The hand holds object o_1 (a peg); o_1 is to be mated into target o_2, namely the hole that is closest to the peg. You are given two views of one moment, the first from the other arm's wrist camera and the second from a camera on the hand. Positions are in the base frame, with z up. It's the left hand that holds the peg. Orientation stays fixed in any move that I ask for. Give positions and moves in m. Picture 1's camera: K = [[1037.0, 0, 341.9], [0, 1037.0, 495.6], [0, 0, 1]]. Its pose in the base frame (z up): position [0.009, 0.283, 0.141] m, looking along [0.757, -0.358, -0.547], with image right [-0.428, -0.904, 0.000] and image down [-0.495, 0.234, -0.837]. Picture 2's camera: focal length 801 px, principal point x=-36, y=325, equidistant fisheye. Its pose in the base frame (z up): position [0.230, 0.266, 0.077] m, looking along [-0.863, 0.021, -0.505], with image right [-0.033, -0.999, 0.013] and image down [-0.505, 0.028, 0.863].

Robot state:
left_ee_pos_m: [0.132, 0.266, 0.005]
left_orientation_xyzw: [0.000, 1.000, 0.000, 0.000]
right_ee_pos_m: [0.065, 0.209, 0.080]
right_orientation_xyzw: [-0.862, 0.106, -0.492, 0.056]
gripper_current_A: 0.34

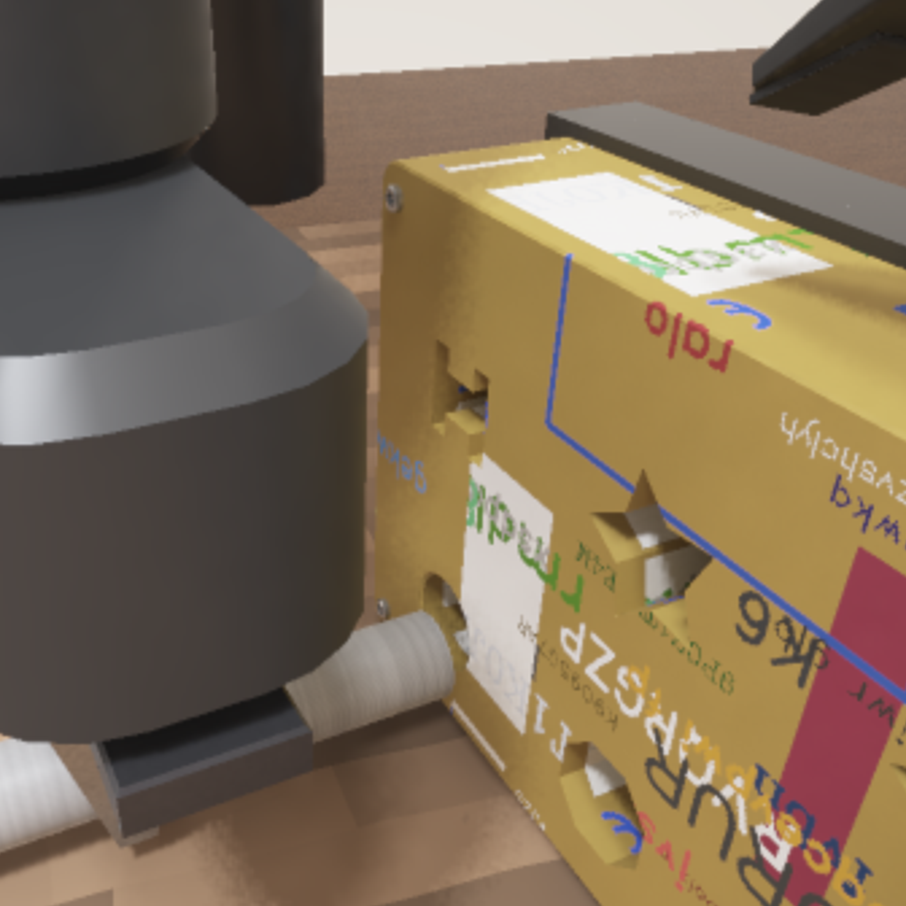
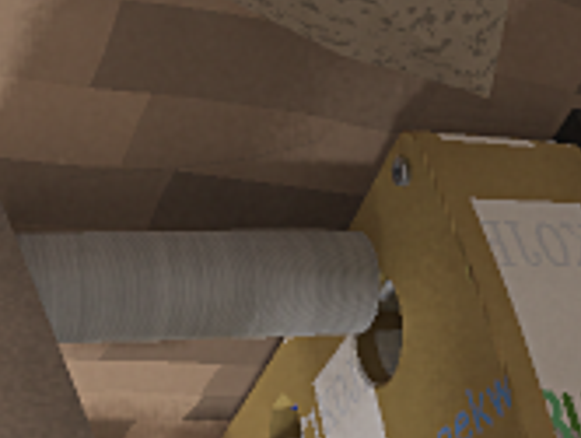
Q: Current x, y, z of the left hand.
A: [0.132, 0.266, 0.005]
